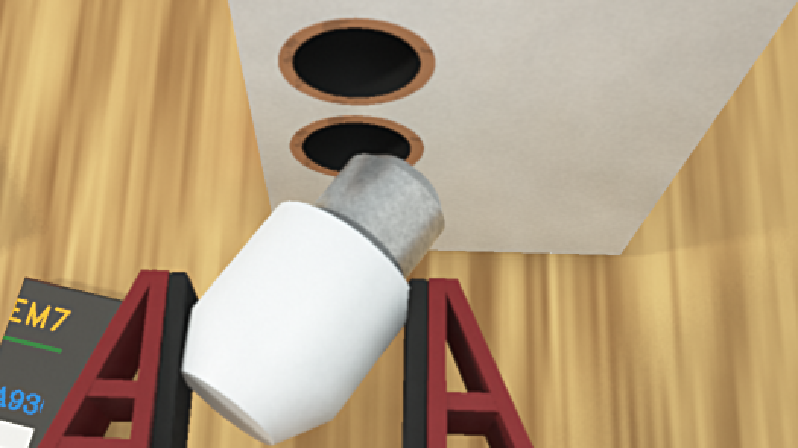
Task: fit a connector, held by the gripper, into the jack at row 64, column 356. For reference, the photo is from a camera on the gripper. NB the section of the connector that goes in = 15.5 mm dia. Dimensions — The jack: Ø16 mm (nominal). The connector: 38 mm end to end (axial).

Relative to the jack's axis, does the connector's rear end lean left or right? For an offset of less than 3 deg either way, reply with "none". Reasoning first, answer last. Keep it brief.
Leading end at (405, 184)
30 mm back along its center line: (268, 356)
If it were straight, that would be at (401, 404)
The difference has a component of 133.7 px left
At about 8.05 px/mm, that's 133.7 / 8.05 = 16.6 mm
Its rear end leans asin(16.6 / 30) = 34° that way, so its leading end points right
Answer: Left
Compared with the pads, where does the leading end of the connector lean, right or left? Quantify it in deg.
Right, 34 deg
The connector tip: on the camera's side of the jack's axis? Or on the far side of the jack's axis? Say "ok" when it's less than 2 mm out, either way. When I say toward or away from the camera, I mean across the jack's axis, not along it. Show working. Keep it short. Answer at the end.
Leading end at (405, 184), jack at (356, 64)
Gap along the axis ≈ 10.4 mm
Pushed straight in, it lands at (407, 115)
Its miss has a component of 49.5 px away from the camera
Scale that way ≈ 4.03 px/mm
Offset = 49.5 / 4.03 = 12.3 mm
Answer: Far side
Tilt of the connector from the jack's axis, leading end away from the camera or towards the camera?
Away
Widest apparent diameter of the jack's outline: 128 px
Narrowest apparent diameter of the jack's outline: 70 px
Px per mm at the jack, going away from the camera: 4.4
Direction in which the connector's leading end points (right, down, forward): [0.60, -0.75, 0.27]
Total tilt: 34 deg
